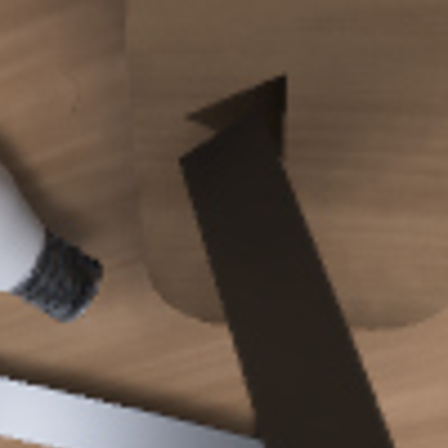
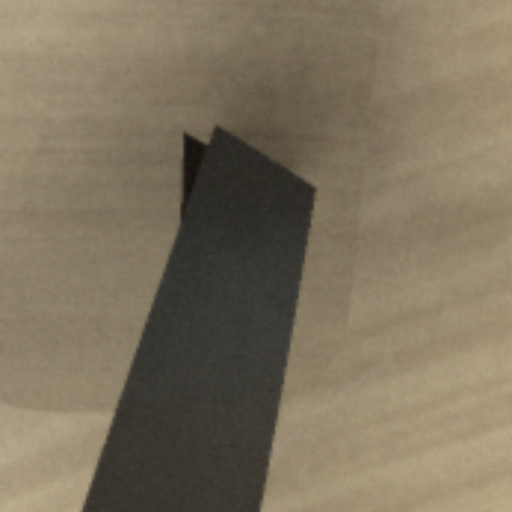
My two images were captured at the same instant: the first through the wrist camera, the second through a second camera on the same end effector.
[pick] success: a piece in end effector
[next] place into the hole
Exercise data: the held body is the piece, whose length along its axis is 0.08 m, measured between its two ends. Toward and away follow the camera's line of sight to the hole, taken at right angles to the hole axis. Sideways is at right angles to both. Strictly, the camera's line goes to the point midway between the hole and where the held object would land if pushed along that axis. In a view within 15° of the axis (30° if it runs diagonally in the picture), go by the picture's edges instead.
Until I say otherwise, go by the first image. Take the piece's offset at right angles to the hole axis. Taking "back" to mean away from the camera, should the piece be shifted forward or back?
forward
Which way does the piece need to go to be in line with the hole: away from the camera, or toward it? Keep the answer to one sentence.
It needs to go toward the camera.
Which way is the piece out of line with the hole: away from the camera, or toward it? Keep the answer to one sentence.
It is out of line away from the camera.
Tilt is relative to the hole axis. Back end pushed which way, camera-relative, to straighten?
Away from the camera.
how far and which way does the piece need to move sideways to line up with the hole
1.9 mm right
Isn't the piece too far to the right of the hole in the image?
No
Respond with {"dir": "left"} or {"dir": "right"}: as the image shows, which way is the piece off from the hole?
{"dir": "left"}
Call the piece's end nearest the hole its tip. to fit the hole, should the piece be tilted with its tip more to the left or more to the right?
right
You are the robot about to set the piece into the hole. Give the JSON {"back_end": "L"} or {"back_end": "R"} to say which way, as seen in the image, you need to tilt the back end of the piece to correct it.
{"back_end": "L"}
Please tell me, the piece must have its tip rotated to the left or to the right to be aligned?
To the right.
